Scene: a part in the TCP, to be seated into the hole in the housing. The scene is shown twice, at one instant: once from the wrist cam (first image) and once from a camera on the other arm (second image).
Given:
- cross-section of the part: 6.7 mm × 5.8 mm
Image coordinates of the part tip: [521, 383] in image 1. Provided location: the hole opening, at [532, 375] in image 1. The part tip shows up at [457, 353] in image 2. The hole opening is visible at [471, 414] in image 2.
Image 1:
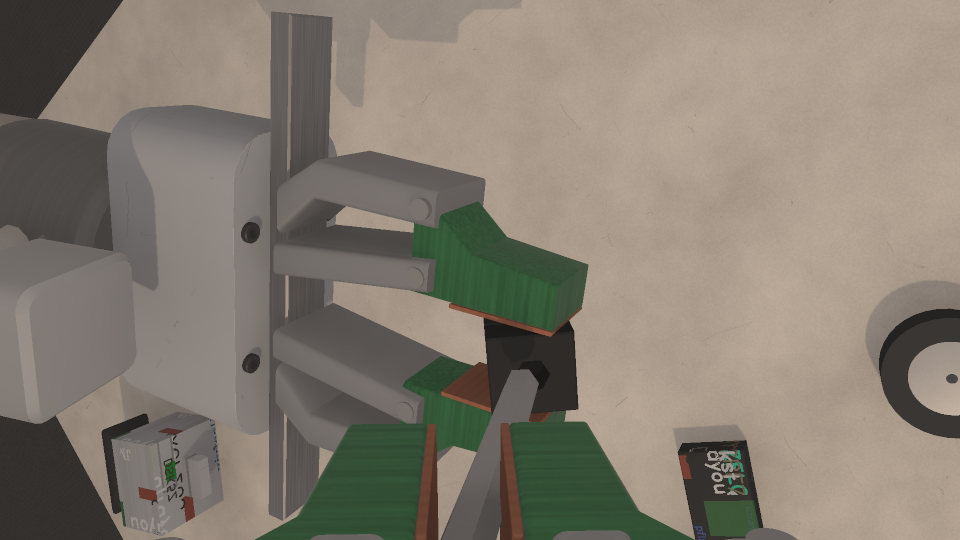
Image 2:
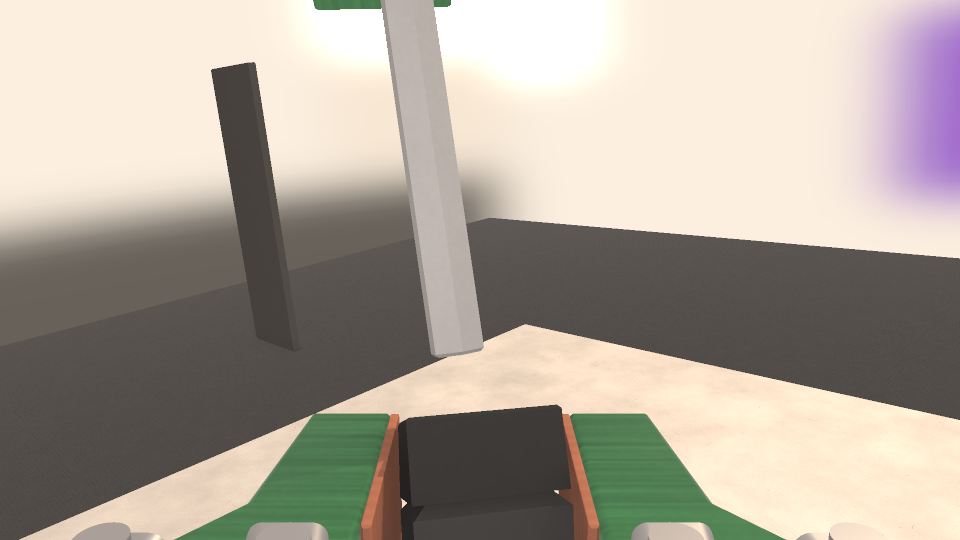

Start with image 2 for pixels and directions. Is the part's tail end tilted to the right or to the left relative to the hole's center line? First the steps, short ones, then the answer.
Tip at [457, 353]
30 mm back along its center line: [422, 107]
If it were straight, that would be at [437, 121]
The difference has a component of 13.5 px to the left
At about 8.02 px/mm, that's 13.5 / 8.02 = 1.7 mm
Its tail end leans asin(1.7 / 30) = 3° that way, so its tip points to the right
Final answer: left

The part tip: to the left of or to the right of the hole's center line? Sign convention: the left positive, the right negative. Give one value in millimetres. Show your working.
Tip at [457, 353], hole at [471, 414]
Gap along the axis ≈ 7.2 mm
Pushed straight in, it lands at [463, 414]
Its miss has a component of 8.1 px to the left
Scale that way ≈ 8.42 px/mm
Offset = 8.1 / 8.42 = 1.0 mm
Final answer: 1.0

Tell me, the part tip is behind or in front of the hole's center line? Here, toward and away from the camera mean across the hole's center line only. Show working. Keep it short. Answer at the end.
Image 2: tip at [457, 353], hole at [471, 414]
Image 1: tip at [521, 383], hole at [532, 375]
Let g be the gap along the axis, d the offset away from image 2's camera, and s the offset to the right in image 2
s ≈ -1.0 mm
In image 2 it looks 7.3 mm out along the axis: 1.0 g - 0.03 d = 7.3
In image 1 it looks -2.4 mm across the axis (right is positive): 0.95 d - 0.32 s = -2.4
Solving: g = 7.2 mm, d = -2.9 mm
Final answer: in front

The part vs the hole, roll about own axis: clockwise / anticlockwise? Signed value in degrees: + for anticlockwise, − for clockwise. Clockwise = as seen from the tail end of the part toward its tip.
2

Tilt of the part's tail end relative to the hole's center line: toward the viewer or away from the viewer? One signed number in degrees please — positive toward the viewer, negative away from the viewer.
11

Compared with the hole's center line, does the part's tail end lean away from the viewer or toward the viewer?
toward
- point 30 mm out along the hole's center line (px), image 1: [548, 443]
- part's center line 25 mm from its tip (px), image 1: [505, 431]
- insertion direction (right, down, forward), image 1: [-0.02, -0.23, 0.97]
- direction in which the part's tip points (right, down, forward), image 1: [0.16, -0.16, 0.97]
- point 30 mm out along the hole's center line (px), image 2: [450, 181]
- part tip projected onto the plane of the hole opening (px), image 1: [519, 370]
